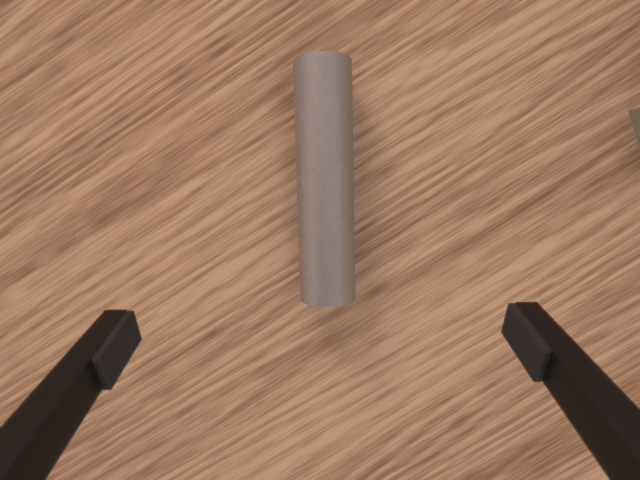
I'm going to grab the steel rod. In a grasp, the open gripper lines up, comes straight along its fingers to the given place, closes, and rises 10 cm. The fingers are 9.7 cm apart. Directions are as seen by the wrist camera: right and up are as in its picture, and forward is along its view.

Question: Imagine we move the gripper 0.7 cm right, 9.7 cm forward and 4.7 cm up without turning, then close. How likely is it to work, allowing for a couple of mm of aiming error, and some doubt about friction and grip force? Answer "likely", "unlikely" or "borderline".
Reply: unlikely

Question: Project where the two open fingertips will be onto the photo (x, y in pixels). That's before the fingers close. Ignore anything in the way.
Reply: (241, 192) and (427, 189)

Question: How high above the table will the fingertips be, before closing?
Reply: 3.0 cm

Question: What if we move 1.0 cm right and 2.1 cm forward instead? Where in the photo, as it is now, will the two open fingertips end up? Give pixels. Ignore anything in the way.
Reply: (202, 309) and (504, 303)

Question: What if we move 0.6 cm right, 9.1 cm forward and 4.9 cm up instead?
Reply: (237, 187) and (429, 184)
